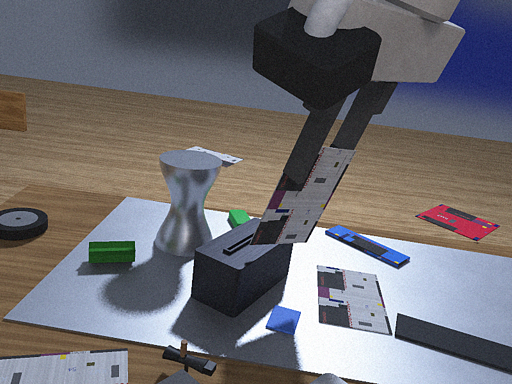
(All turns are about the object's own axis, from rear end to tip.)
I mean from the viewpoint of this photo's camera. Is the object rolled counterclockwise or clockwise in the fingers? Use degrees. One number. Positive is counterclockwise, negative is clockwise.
-19
